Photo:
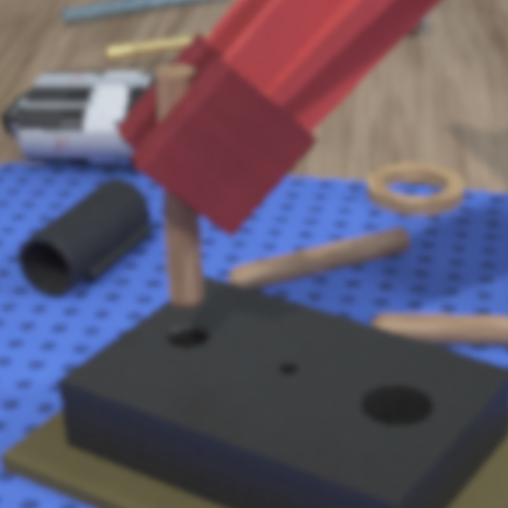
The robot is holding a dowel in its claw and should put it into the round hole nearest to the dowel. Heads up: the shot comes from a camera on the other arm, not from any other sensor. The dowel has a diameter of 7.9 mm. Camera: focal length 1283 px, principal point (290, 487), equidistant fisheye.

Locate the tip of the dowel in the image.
(186, 306)

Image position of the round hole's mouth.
(188, 336)

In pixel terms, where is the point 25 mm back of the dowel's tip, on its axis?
(181, 206)

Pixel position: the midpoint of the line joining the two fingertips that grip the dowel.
(172, 182)

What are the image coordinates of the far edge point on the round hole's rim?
(187, 326)

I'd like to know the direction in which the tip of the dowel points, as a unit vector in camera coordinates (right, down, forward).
[0.00, 0.78, 0.62]

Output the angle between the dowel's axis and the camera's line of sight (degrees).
59.8

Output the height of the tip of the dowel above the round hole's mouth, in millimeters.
9.5

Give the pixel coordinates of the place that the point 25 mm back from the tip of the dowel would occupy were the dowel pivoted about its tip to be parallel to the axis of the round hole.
(180, 206)

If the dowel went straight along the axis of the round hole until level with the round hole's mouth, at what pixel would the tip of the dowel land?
(189, 342)

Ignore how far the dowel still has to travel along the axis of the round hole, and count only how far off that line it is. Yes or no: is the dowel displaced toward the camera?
Yes

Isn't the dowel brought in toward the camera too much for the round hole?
Yes

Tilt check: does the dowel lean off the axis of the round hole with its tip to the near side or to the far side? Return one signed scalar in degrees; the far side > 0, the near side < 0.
+0.6

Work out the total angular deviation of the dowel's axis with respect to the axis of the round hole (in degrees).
0.7
